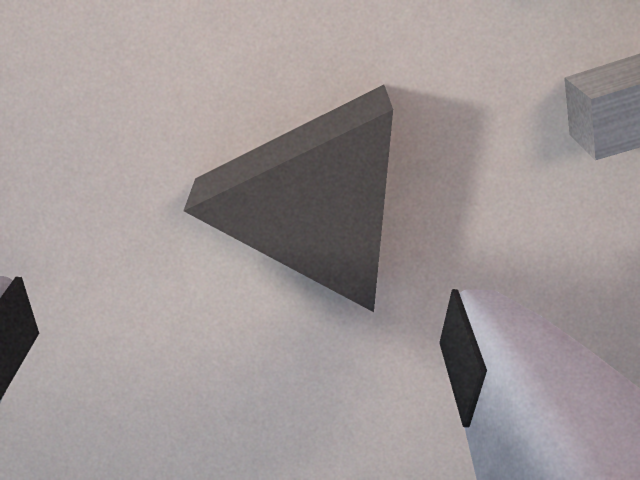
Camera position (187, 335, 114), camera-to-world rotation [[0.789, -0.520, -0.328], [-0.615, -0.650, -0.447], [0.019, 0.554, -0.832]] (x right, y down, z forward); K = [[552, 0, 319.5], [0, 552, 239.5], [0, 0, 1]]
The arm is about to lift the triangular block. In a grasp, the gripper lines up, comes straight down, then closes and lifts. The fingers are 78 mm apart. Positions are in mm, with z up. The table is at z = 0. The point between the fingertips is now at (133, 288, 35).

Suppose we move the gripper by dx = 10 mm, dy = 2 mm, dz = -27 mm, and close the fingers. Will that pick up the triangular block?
Yes.

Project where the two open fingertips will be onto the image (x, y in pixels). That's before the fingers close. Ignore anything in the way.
(103, 197) and (452, 209)

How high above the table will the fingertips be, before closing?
7 mm
